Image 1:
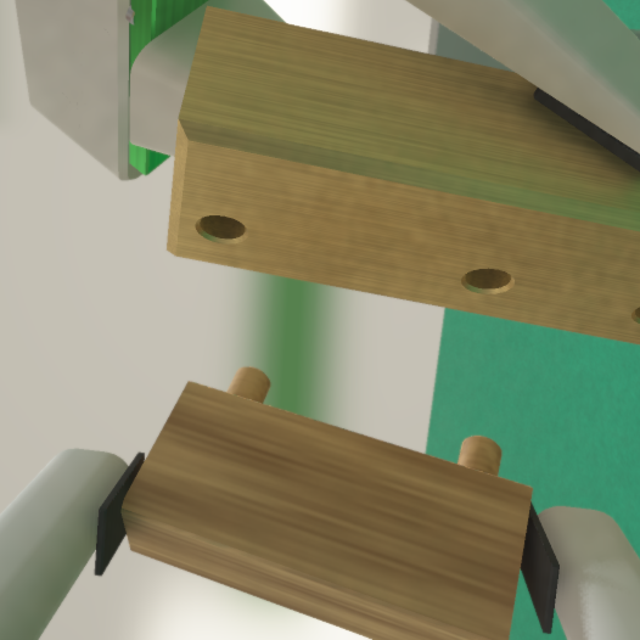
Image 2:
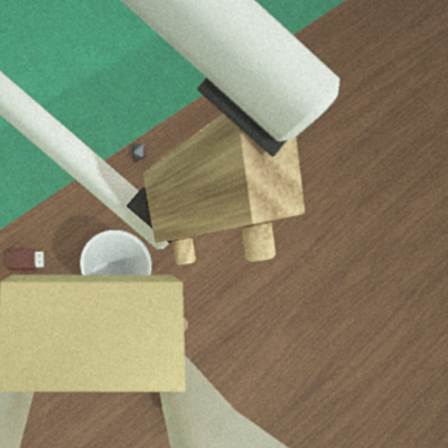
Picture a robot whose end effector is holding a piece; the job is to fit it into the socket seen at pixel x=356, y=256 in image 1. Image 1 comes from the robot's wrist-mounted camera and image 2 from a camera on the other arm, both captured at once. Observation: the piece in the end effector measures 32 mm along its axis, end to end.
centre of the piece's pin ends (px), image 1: (365, 409)
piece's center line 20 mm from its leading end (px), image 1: (327, 517)
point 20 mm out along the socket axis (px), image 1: (344, 388)
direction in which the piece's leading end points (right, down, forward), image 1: [0.33, -0.63, 0.70]
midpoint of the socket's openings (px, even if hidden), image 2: (113, 296)
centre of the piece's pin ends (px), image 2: (217, 261)
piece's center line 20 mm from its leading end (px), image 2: (205, 189)
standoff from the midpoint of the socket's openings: 1.1 cm
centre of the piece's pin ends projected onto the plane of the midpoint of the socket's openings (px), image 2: (218, 301)
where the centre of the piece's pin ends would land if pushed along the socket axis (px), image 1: (370, 346)
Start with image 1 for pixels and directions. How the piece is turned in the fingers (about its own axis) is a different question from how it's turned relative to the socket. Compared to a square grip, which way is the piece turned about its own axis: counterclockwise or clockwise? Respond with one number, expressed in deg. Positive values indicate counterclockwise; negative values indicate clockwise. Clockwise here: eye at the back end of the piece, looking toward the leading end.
1
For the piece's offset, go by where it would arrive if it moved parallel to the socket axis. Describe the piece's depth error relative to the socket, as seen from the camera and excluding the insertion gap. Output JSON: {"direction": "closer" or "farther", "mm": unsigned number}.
{"direction": "farther", "mm": 31}
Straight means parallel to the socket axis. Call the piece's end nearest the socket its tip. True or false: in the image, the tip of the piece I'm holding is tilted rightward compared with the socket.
True
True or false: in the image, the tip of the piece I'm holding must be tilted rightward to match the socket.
False
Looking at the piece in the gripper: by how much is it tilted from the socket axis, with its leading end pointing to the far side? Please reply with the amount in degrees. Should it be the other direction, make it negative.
14
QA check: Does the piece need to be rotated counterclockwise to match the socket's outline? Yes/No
No
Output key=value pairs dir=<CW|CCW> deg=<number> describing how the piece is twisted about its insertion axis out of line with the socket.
dir=CCW deg=12
